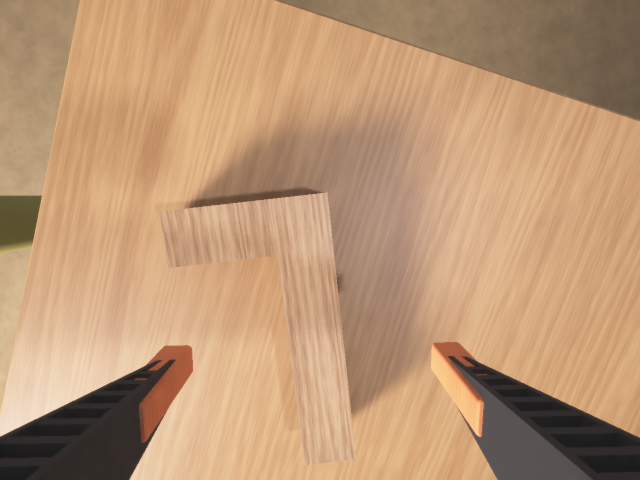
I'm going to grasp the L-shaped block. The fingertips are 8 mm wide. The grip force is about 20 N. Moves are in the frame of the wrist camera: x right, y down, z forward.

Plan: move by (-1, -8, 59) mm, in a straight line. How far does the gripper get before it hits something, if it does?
All the way

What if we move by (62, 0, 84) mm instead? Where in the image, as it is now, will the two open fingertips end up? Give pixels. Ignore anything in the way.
(348, 310) and (488, 309)

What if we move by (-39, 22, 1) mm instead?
(85, 418) and (322, 414)

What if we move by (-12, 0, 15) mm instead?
(176, 346) and (388, 343)

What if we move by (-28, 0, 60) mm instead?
(181, 319) and (341, 317)
